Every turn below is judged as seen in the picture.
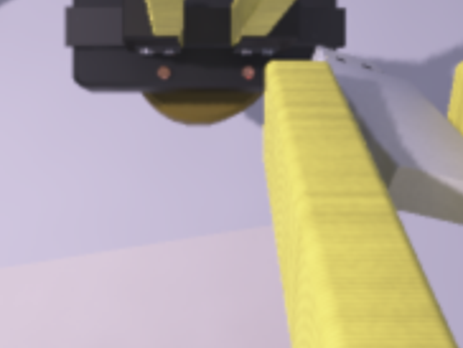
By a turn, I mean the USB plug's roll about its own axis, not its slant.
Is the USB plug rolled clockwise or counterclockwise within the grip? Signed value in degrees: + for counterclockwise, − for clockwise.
-17

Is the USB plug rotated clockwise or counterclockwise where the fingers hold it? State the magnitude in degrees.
clockwise, 17 degrees
